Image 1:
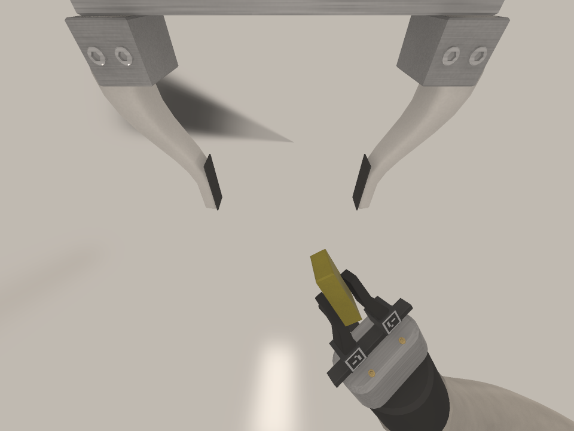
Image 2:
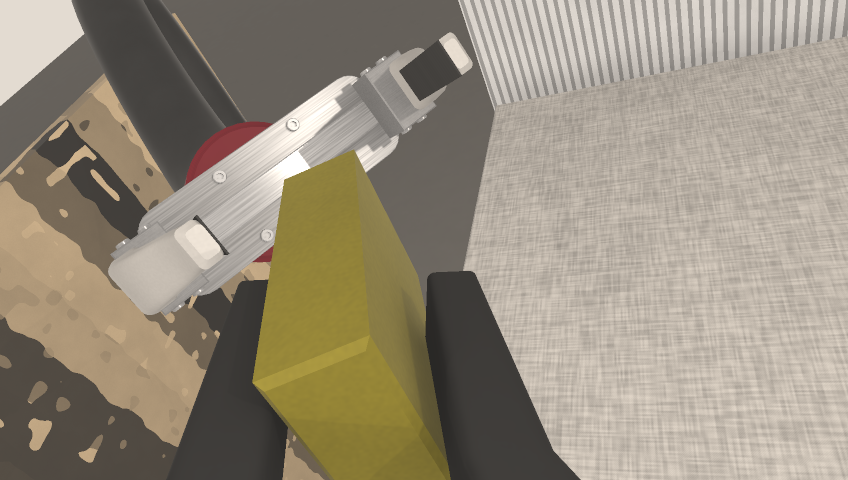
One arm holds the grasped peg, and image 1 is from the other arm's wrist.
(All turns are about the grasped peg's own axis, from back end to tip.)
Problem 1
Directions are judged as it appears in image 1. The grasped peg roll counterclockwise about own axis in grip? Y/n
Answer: no
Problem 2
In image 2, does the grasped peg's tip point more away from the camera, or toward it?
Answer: away
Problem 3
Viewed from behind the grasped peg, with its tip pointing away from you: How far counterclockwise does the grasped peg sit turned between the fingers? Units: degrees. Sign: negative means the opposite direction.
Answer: 23
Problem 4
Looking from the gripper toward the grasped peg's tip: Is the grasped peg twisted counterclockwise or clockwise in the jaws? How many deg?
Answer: counterclockwise, 23°
